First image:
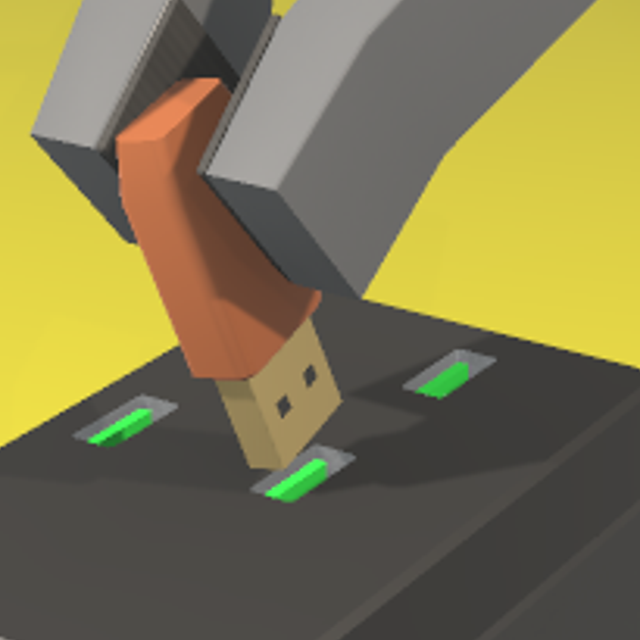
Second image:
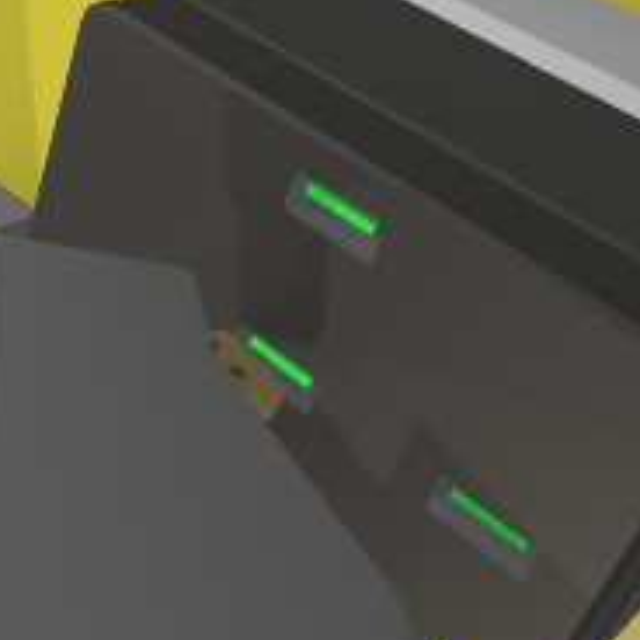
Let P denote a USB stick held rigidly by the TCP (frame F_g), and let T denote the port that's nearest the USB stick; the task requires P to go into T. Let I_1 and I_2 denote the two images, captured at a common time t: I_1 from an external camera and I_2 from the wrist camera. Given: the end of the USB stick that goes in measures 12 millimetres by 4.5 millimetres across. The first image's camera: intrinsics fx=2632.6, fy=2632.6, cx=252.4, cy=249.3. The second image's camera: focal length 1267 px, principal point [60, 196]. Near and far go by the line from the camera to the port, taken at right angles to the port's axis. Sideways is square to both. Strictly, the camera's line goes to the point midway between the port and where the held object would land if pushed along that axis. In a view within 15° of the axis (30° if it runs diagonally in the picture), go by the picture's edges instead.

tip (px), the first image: [297, 435]
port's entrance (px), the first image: [303, 472]
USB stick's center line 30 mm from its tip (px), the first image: [198, 186]
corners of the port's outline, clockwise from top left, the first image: [247, 489], [315, 444], [358, 456], [291, 503]
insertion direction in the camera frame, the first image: [0.00, 0.93, 0.37]
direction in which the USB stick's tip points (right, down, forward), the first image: [0.33, 0.84, 0.44]
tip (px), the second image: [250, 374]
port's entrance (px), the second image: [273, 369]
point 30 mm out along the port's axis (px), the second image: [106, 456]
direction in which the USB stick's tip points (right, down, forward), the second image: [0.80, 0.11, 0.59]
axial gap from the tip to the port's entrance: 4.3 mm
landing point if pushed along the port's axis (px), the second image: [271, 363]
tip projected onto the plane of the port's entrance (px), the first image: [296, 473]
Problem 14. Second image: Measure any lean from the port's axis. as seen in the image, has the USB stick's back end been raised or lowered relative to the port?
it's been raised.
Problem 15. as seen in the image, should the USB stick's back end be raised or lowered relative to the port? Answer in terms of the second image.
it should be lowered.
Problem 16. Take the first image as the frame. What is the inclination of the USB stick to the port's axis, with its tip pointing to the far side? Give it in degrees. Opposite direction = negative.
7
